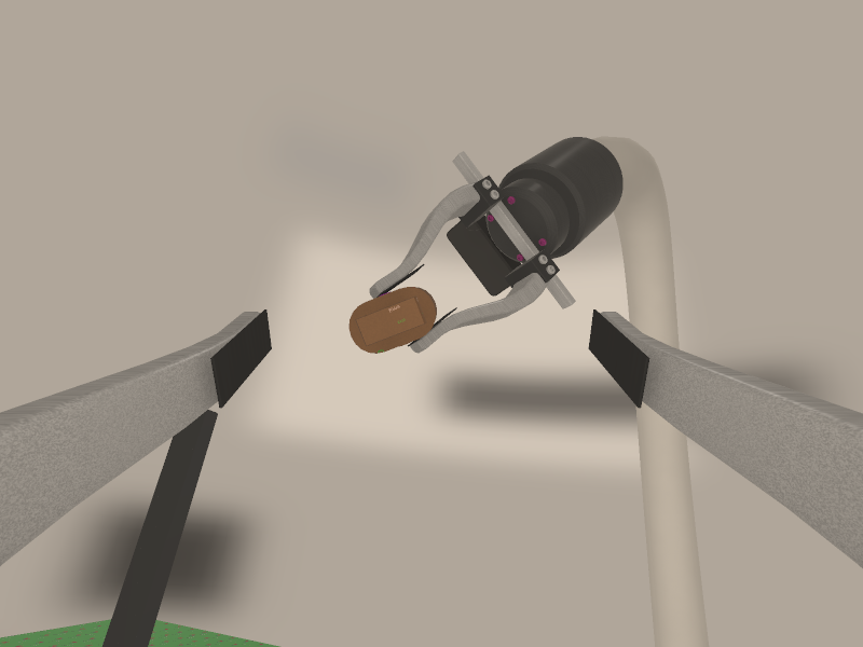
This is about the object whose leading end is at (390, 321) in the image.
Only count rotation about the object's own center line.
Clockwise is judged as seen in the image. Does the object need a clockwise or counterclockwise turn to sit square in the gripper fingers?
counterclockwise
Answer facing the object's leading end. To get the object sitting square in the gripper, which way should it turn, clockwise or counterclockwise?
counterclockwise
